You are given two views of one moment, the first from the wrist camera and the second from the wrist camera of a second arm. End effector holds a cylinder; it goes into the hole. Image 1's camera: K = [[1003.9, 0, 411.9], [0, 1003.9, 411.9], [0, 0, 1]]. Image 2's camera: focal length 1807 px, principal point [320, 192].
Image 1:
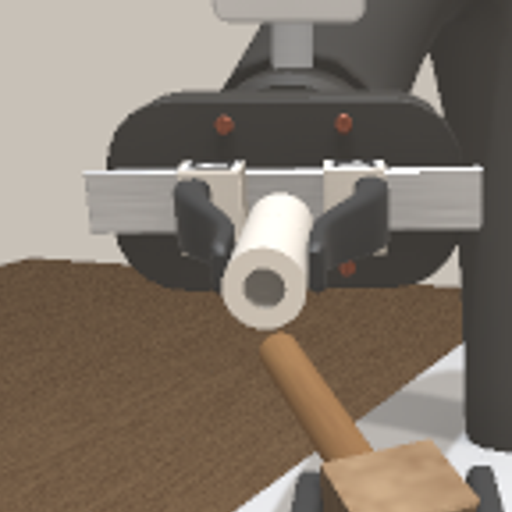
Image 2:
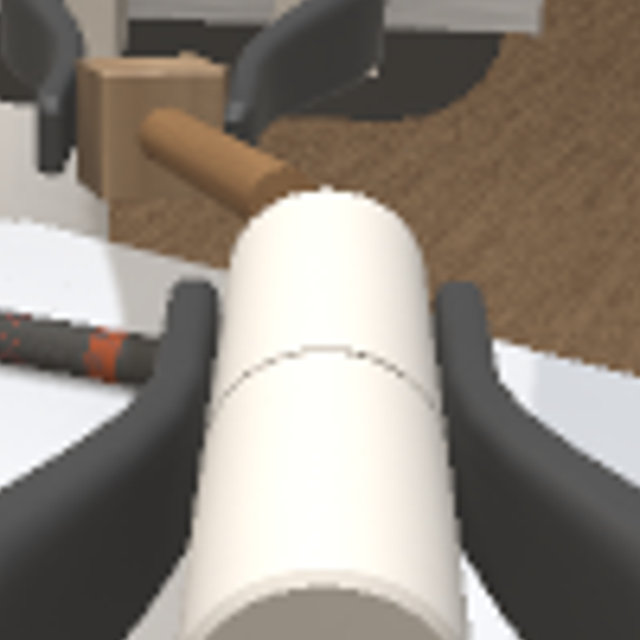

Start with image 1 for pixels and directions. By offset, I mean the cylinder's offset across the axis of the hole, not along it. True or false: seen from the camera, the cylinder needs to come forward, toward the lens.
True
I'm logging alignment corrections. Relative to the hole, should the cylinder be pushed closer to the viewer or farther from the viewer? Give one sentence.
It should be pushed closer to the viewer.
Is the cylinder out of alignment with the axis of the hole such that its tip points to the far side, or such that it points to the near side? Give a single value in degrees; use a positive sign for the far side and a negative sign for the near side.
-3.8
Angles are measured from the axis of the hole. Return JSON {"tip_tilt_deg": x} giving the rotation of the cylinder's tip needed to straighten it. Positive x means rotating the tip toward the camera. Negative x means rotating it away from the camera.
{"tip_tilt_deg": -3.8}
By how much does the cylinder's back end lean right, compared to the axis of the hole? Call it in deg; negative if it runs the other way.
21.6
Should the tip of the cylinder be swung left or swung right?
It should be swung right.
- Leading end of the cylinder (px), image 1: [278, 351]
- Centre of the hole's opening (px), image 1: [264, 288]
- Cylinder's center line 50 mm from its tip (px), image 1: [382, 508]
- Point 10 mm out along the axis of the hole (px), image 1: [260, 302]
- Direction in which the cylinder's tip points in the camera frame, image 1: [-0.40, -0.49, 0.78]
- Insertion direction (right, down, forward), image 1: [-0.06, -0.38, 0.92]
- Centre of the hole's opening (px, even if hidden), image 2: [326, 282]
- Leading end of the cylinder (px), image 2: [283, 203]
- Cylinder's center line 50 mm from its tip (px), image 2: [161, 132]
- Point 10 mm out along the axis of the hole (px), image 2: [326, 240]
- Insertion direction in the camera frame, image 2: [-0.01, 0.34, -0.94]
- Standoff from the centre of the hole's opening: 29 mm
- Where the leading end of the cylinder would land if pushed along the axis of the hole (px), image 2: [275, 319]
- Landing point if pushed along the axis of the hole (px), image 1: [286, 305]
